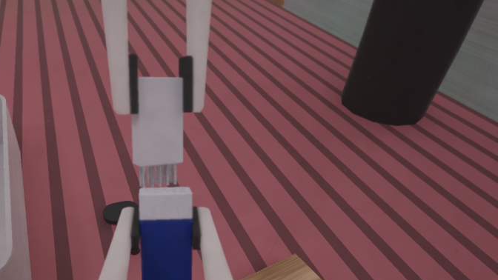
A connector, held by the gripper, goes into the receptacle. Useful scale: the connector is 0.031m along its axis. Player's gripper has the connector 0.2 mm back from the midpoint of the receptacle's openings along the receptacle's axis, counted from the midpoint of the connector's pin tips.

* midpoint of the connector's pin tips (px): [158, 184]
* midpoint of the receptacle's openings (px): [165, 190]
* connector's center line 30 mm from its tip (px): [156, 82]
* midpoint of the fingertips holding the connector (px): [159, 113]
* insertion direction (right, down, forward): [0.01, 0.97, 0.23]
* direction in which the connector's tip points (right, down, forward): [0.01, 0.97, 0.23]
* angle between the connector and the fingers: 0°
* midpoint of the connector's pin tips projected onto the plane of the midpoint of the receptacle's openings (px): [158, 185]
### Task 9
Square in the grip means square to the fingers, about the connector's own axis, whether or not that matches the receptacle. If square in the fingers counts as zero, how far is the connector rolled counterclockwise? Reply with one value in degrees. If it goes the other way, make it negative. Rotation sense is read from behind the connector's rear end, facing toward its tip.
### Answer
5
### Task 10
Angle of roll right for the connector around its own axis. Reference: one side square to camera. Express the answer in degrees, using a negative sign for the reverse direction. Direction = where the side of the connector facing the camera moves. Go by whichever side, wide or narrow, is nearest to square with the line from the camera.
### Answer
25
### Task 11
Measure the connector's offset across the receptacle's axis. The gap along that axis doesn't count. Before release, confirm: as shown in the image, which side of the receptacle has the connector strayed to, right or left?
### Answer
Left
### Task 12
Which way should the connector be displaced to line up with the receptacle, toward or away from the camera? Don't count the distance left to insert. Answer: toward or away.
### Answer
toward
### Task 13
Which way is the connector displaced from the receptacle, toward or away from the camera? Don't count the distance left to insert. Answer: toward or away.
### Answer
away
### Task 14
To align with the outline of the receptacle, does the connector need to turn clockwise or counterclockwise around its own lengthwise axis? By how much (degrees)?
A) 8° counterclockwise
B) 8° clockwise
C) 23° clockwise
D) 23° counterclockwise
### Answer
C
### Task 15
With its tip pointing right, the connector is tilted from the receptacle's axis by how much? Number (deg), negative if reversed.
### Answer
0
